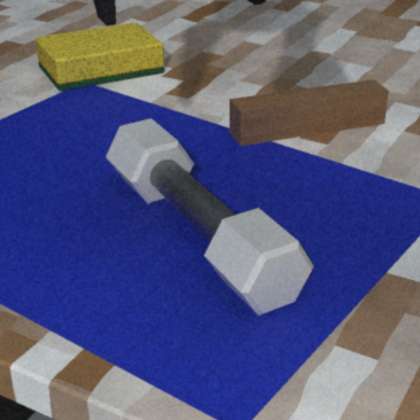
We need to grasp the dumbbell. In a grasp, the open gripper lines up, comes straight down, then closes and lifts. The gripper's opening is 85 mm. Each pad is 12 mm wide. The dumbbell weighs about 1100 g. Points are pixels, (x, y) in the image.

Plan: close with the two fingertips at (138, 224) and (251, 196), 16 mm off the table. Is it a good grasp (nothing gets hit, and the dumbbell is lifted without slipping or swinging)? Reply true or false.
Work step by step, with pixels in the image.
Way in: clear.
The fingers overlap it by 19 mm from their tips.
Width at the pads: 25 mm
Once gripped, the pads press on it about 5° from head-on.
Weight: about 1100 g
Center of mass: (198, 205), 6 mm horizontally from the middle of where it's gripped
The pads can hold that.
Answer: true
